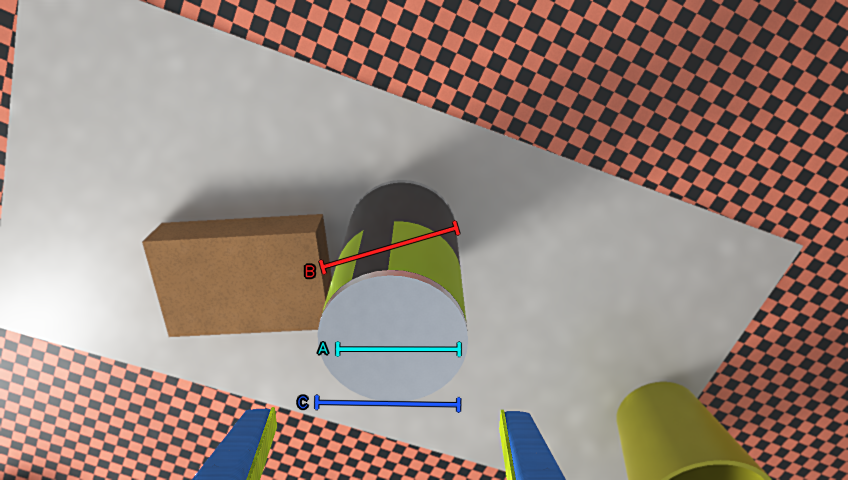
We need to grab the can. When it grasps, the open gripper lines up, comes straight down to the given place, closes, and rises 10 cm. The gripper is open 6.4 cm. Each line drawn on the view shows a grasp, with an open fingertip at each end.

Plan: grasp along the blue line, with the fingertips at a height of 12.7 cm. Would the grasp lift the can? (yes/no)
no
